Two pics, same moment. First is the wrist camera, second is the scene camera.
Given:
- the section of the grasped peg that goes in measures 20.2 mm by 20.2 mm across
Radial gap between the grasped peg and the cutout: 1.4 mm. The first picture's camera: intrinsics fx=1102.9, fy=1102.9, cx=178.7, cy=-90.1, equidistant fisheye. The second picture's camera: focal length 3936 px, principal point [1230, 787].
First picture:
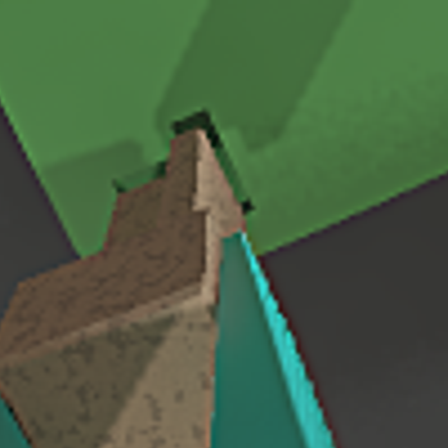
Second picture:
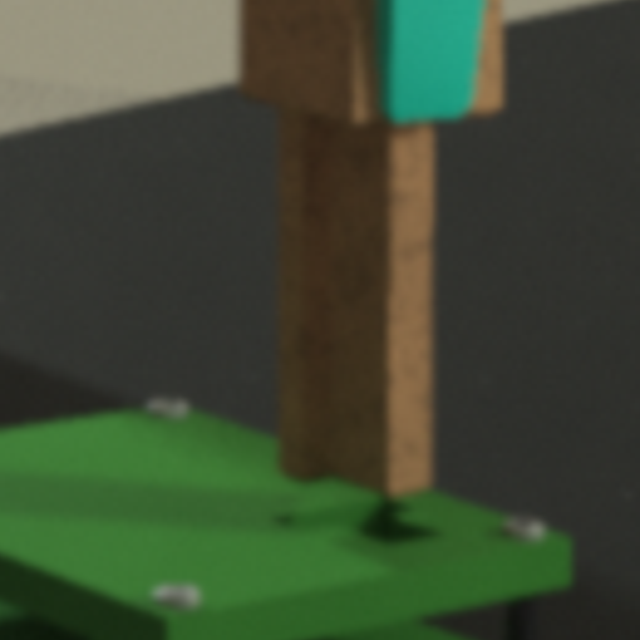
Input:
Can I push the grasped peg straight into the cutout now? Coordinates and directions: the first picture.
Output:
Yes. It's lined up and straight, so push it straight in.
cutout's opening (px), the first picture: [177, 183]
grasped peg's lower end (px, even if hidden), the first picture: [174, 191]
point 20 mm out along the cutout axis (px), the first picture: [173, 217]
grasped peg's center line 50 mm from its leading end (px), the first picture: [160, 298]
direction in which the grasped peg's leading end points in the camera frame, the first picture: [0.04, -0.07, 1.00]
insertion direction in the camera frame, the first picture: [0.04, -0.07, 1.00]
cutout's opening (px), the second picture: [371, 523]
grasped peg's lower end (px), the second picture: [369, 483]
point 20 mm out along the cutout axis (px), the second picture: [372, 402]
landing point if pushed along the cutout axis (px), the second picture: [368, 524]
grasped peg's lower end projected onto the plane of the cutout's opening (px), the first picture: [176, 180]
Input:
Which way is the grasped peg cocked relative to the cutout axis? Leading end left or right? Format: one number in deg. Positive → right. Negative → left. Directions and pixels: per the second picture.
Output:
0
